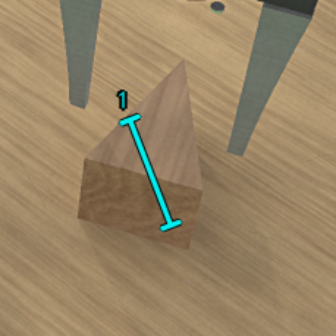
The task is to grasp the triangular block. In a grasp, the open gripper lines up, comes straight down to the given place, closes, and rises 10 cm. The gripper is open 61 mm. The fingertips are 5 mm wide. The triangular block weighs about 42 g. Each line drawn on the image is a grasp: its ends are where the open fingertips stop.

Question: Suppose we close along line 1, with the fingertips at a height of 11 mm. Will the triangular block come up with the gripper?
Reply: No
